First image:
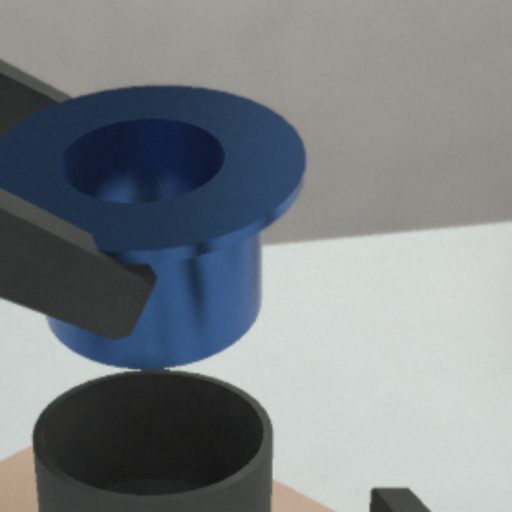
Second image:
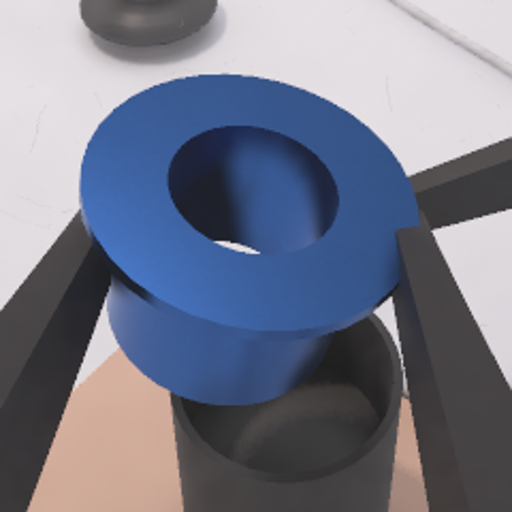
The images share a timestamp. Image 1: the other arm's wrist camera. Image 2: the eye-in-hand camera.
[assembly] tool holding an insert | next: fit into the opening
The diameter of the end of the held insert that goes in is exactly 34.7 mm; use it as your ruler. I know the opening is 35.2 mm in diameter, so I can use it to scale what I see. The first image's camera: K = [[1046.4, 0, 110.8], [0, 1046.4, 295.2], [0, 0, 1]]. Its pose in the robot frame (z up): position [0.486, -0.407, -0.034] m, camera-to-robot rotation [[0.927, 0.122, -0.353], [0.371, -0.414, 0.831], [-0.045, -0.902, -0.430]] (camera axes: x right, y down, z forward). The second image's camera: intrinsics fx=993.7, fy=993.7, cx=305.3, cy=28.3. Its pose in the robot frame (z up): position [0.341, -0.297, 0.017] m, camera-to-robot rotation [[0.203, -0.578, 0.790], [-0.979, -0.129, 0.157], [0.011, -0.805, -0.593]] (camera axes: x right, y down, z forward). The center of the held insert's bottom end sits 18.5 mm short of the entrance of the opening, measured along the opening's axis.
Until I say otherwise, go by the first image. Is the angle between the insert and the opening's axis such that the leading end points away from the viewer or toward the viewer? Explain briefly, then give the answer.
If it were straight, the insert would be seen about 64° from end-on
It's seen about 52° from end-on
Its top leans 64 - 52 = 12° toward the viewer, so its leading end points away from the viewer
=> Away
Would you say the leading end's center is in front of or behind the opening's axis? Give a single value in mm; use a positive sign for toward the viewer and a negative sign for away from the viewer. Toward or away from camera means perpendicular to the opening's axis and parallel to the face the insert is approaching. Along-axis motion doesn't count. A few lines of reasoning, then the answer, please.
The first image: leading end at (152, 297), opening at (152, 428)
The second image: leading end at (222, 302), opening at (286, 371)
Let g be the gap along the axis, d the offset away from the first image's camera, and s the offset to the right in the first image
s ≈ 0.7 mm
In the first image it looks 20.8 mm out along the axis: 0.84 g + 0.54 d = 20.8
In the second image it looks -9.8 mm across the axis (right is positive): -0.99 d - 0.14 s = -9.8
Solving: g = 18.5 mm, d = 9.8 mm
=> -9.8
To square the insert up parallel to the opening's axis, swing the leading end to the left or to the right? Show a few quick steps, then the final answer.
Leading end at (152, 297)
20 mm back along its center line: (144, 190)
If it were straight, that would be at (148, 178)
The difference has a component of 4.7 px to the left
At about 6.68 px/mm, that's 4.7 / 6.68 = 0.7 mm
Its top leans asin(0.7 / 20) = 2° that way, so its leading end points to the right
=> Left
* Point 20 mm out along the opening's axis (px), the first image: (148, 316)
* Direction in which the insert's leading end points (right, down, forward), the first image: [0.08, 0.79, 0.61]
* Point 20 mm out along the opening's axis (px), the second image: (286, 291)
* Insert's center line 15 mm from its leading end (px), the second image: (240, 236)
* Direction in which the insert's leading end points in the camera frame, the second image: [-0.22, 0.78, 0.58]
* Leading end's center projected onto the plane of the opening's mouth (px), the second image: (226, 375)
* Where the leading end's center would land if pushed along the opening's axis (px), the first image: (155, 396)
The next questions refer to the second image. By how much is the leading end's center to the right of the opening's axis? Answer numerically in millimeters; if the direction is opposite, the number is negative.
-9.8
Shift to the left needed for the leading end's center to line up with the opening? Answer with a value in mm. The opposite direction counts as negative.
-9.8
